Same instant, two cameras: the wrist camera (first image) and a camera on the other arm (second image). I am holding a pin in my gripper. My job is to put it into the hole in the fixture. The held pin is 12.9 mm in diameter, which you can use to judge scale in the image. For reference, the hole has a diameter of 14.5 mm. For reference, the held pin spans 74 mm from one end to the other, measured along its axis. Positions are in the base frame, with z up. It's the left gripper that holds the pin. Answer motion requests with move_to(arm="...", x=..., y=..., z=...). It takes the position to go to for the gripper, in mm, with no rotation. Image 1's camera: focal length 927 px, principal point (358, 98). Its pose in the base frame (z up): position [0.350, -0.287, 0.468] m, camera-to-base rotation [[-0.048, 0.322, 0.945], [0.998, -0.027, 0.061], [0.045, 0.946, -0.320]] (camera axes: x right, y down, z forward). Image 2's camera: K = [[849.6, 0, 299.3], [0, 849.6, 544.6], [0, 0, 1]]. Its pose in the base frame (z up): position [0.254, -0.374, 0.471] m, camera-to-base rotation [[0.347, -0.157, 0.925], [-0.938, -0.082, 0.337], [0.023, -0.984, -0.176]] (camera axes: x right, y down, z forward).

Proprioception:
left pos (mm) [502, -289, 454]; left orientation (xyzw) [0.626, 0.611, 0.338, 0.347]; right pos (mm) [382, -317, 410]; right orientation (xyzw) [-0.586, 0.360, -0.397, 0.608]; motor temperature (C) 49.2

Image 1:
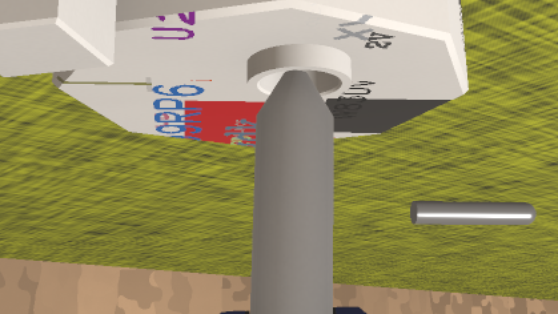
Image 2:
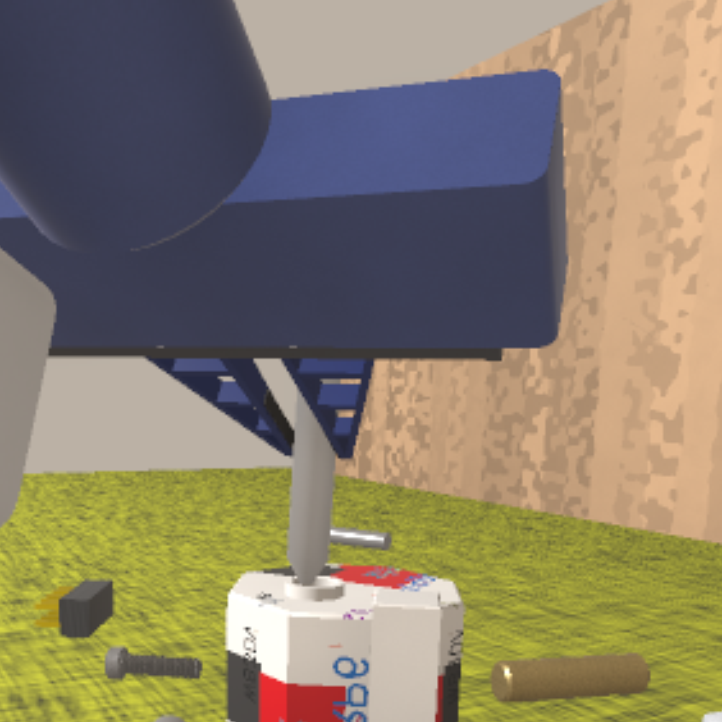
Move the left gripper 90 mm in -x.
move_to(arm="left", x=412, y=-289, z=454)
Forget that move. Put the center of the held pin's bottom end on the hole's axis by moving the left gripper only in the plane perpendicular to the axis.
move_to(arm="left", x=512, y=-288, z=454)
